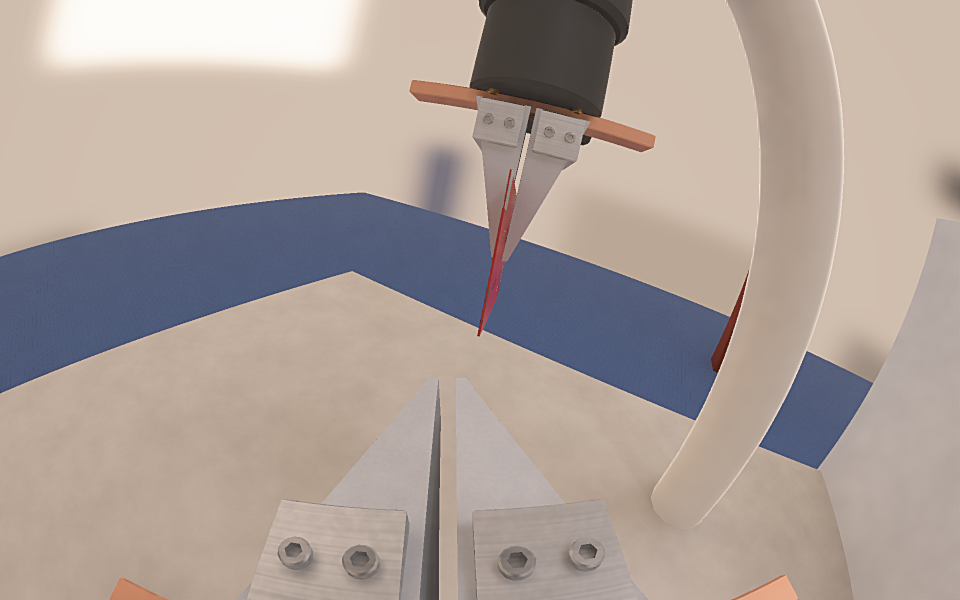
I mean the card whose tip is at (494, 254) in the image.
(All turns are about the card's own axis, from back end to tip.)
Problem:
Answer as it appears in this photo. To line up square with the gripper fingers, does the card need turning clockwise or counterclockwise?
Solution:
clockwise

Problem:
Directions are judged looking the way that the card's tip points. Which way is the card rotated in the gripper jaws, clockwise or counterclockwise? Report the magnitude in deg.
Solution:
2° clockwise
